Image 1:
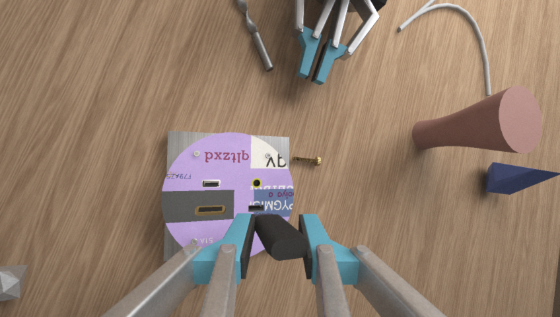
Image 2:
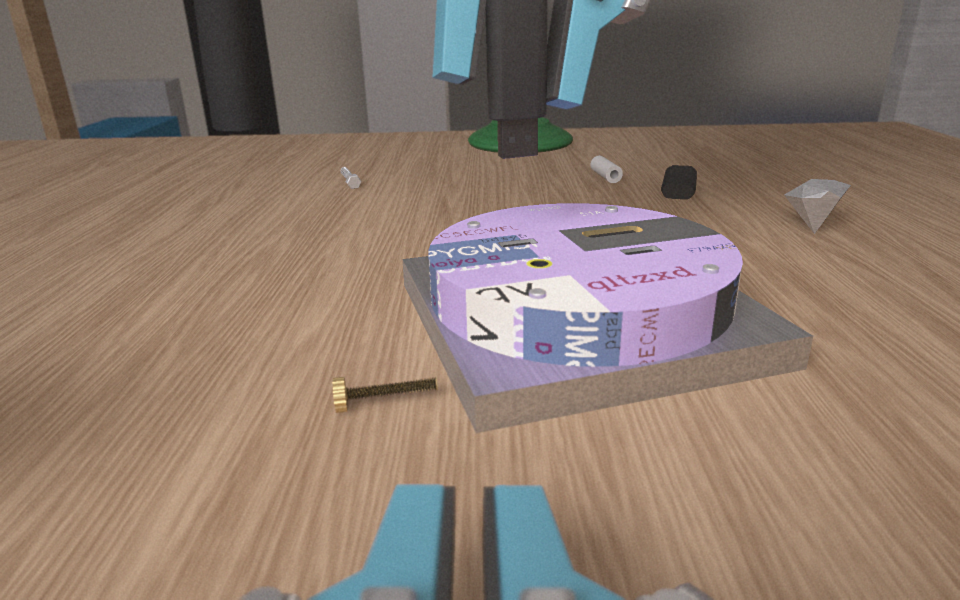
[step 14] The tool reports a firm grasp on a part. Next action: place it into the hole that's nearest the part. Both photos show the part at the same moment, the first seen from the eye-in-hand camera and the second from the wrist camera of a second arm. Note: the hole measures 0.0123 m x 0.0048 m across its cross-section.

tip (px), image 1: [263, 217]
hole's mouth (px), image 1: [256, 208]
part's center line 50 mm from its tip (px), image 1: [287, 246]
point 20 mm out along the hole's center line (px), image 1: [260, 213]
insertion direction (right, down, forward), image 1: [-0.28, 0.04, 0.96]
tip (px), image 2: [517, 155]
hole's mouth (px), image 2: [517, 242]
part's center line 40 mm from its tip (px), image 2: [516, 19]
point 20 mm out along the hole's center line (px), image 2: [517, 184]
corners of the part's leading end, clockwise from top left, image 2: [497, 156], [533, 152], [538, 155], [502, 159]
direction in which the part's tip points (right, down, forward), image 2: [0.03, 0.91, 0.42]
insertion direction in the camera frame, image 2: [0.02, 0.91, 0.41]
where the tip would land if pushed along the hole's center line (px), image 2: [517, 242]
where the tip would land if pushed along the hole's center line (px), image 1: [256, 208]
